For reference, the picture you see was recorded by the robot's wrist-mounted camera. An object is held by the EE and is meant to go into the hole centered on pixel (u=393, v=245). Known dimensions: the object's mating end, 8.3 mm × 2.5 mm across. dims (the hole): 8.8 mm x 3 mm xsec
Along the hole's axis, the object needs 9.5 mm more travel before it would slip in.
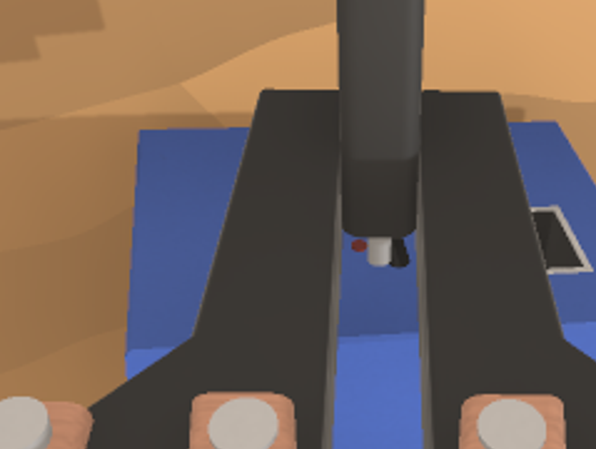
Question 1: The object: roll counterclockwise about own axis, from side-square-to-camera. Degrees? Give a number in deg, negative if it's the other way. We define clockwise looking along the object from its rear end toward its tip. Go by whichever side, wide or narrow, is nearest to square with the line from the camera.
0.0
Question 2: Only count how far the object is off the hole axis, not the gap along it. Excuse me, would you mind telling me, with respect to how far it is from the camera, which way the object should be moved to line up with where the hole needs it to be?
Farther from the camera
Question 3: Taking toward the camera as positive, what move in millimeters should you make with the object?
-12.0 mm
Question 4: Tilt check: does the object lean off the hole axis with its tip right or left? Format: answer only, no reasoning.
Right
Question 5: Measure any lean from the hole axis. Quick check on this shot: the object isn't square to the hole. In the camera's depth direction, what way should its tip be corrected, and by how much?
Toward the camera, 5.9°
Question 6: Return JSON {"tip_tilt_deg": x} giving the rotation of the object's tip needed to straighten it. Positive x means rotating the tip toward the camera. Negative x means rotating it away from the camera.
{"tip_tilt_deg": 5.9}
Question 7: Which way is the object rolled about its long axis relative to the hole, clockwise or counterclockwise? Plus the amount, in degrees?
9.7 degrees clockwise
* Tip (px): [379, 241]
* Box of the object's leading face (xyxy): [367, 216, 390, 267]
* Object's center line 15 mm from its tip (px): [379, 130]
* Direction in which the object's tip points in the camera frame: [-0.01, 0.79, 0.61]
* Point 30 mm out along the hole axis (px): [416, 25]
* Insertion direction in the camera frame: [-0.08, 0.85, 0.53]
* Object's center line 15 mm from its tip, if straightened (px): [390, 123]
